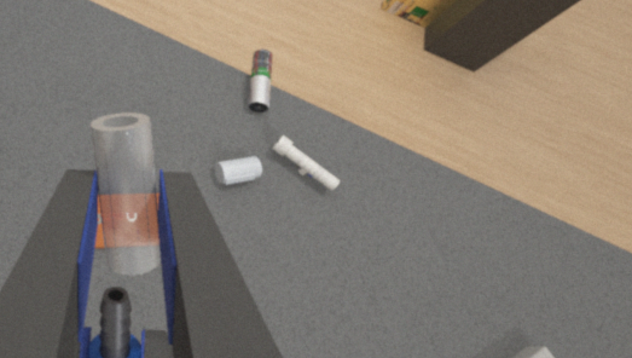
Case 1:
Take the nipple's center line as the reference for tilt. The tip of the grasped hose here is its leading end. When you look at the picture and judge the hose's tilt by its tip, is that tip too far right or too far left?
The tip is too far right.

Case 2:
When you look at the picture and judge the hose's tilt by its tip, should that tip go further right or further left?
The tip should go further left.

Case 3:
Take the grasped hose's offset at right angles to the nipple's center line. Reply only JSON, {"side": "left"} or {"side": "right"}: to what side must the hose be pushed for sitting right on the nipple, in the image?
{"side": "left"}

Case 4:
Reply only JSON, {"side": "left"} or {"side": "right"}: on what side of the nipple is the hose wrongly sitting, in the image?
{"side": "right"}

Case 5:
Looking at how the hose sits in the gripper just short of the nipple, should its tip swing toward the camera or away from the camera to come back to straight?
Its tip should swing 2.4° away from the camera.

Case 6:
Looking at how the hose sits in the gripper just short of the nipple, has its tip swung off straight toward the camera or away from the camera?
Its tip has swung 2.4° toward the camera.
